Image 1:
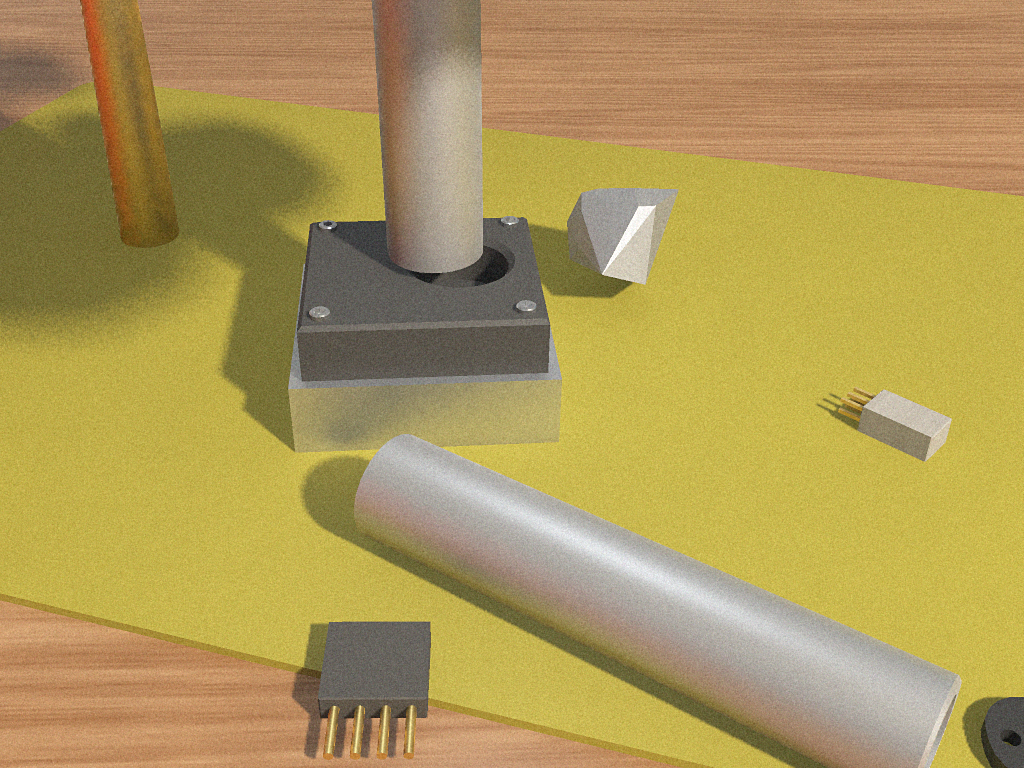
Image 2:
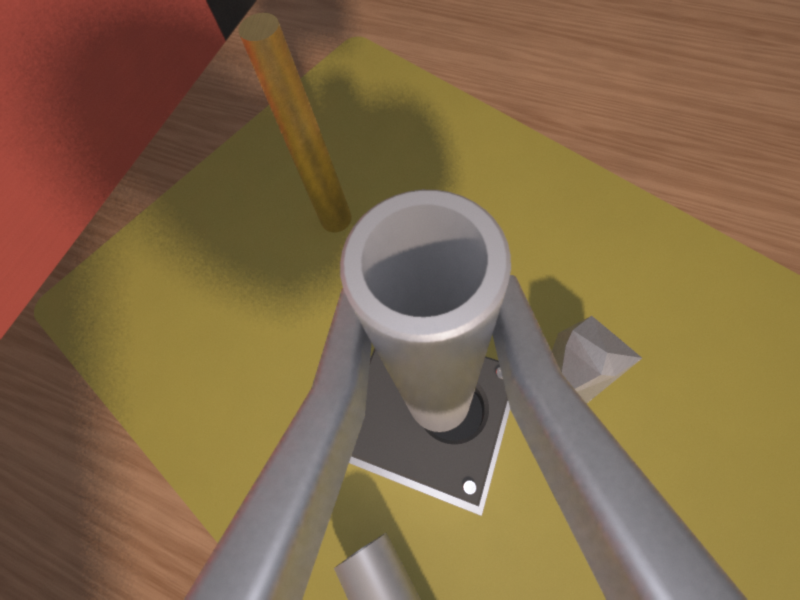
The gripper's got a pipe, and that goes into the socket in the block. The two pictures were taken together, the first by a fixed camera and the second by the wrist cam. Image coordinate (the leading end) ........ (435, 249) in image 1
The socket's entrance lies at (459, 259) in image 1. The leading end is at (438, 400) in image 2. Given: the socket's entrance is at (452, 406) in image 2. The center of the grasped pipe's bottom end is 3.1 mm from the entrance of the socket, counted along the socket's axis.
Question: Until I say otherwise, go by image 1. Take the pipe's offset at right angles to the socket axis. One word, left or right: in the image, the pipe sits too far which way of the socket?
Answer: left
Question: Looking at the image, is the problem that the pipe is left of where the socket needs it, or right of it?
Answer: It's left of it.
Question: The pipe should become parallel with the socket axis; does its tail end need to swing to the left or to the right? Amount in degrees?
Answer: right, 1 degree
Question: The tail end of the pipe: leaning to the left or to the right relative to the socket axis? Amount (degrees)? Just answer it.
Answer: left, 1 degree
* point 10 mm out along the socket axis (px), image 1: (458, 226)
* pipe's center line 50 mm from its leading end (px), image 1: (428, 68)
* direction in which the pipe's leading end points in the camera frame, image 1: [0.00, 0.82, 0.57]
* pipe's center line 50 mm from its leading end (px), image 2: (436, 373)
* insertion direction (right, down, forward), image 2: [0.09, 0.38, 0.92]
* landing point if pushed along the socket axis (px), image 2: (438, 401)
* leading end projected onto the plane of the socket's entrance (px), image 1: (435, 259)
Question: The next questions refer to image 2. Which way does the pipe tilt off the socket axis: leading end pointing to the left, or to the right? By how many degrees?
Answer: right, 1 degree
